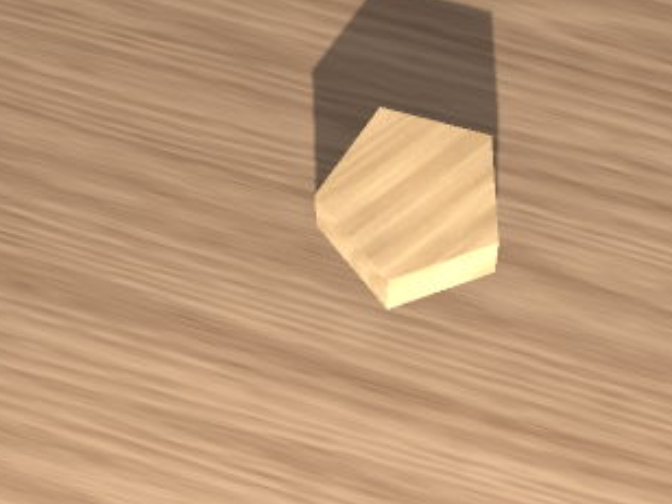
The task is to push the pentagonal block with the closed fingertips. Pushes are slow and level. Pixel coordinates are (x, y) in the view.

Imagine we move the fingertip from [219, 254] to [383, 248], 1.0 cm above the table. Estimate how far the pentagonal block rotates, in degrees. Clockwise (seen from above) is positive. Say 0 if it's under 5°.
-33
